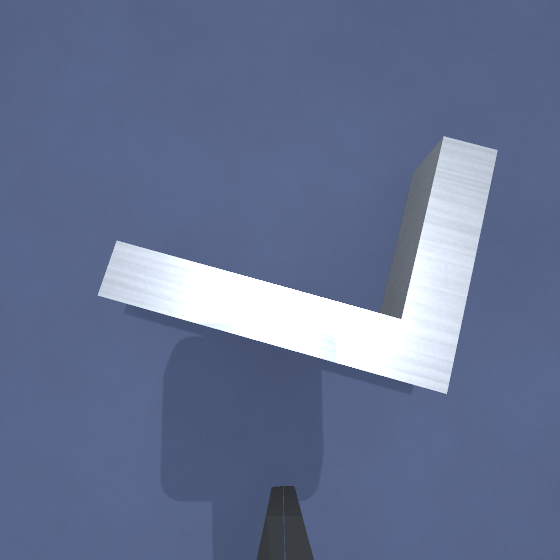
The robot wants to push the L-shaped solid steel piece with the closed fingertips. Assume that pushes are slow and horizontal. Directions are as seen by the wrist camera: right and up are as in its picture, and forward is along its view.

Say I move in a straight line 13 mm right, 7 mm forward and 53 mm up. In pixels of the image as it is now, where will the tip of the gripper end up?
(325, 309)

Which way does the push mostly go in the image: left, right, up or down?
up

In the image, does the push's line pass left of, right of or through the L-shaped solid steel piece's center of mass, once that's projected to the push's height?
Through it

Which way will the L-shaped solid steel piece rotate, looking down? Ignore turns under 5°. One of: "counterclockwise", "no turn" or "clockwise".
no turn
